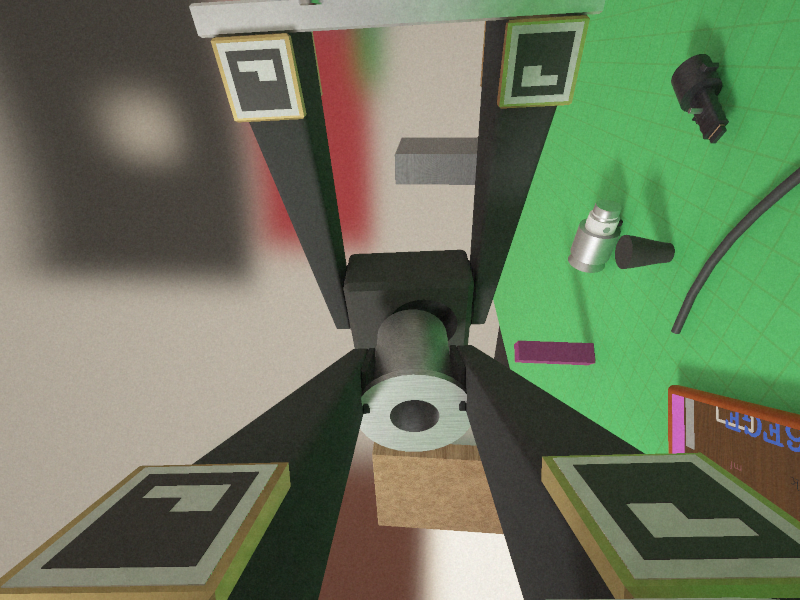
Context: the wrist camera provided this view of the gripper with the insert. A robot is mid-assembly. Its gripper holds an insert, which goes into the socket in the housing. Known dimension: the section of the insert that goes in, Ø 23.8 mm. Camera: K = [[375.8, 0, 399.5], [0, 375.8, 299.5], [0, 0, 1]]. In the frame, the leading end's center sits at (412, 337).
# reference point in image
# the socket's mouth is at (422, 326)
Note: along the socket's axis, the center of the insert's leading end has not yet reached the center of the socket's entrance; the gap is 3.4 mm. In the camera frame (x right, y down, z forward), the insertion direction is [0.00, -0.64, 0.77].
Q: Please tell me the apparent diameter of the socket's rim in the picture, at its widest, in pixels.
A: 69
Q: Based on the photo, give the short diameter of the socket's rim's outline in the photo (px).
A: 50
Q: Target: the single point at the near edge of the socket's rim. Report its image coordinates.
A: (421, 299)
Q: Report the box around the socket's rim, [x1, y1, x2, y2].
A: [388, 299, 457, 349]
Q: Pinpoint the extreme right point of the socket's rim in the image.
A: (457, 324)
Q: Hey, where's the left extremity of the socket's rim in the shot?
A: (388, 327)
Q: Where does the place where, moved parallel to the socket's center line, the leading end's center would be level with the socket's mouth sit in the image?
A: (411, 330)
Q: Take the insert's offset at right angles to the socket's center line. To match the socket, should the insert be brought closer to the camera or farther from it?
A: Closer
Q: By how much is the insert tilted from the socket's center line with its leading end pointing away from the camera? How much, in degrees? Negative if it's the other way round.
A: 5
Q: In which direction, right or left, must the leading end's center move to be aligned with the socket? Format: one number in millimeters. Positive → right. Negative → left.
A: 3.9
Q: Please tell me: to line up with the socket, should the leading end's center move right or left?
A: right
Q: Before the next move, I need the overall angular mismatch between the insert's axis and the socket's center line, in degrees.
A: 5
